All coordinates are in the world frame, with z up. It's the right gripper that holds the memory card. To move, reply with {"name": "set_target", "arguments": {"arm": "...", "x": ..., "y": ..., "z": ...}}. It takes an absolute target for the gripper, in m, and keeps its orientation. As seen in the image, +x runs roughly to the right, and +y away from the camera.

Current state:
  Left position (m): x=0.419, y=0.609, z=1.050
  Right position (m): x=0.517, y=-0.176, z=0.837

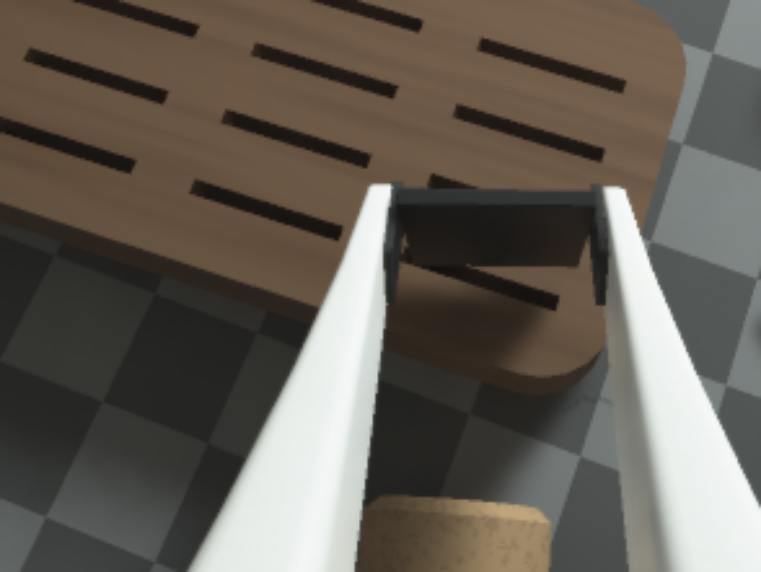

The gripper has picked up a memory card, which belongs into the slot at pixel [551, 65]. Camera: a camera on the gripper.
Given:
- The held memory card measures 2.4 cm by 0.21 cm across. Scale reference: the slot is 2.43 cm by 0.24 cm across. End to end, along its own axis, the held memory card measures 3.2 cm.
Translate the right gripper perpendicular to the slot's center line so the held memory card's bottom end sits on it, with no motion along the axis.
{"name": "set_target", "arguments": {"arm": "right", "x": 0.524, "y": -0.143, "z": 0.837}}
